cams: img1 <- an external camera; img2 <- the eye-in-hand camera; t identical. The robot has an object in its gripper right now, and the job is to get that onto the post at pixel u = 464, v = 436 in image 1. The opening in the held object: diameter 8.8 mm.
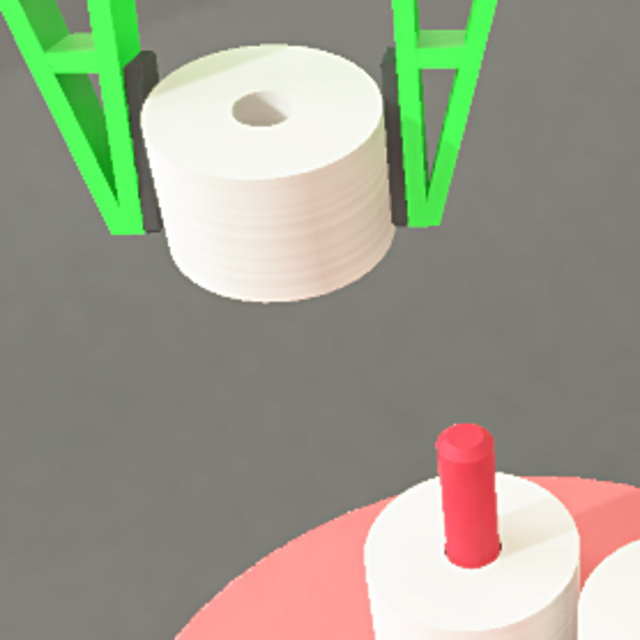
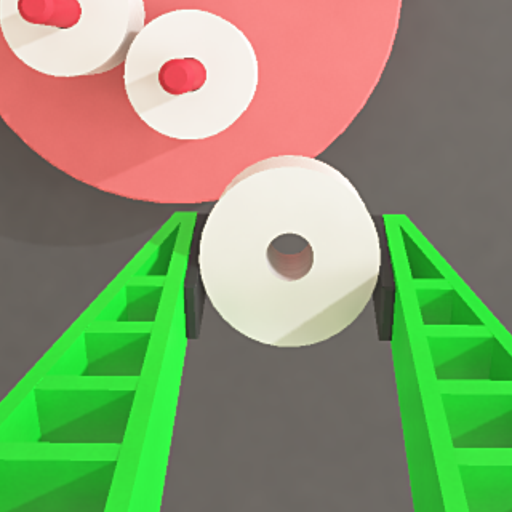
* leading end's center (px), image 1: x=283, y=231
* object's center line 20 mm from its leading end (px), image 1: x=265, y=119
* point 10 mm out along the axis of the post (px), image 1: x=460, y=384
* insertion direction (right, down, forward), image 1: [-0.07, 0.72, 0.69]
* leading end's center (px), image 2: x=289, y=233
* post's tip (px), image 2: x=175, y=76
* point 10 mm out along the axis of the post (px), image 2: x=168, y=78
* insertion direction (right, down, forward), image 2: [0.00, -0.05, 1.00]
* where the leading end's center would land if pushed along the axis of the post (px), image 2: x=290, y=221
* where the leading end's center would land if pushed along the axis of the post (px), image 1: x=294, y=299
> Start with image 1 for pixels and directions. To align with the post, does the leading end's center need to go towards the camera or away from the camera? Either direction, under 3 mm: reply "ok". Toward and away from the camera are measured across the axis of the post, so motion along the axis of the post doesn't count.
towards
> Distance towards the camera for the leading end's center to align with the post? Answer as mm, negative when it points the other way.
34
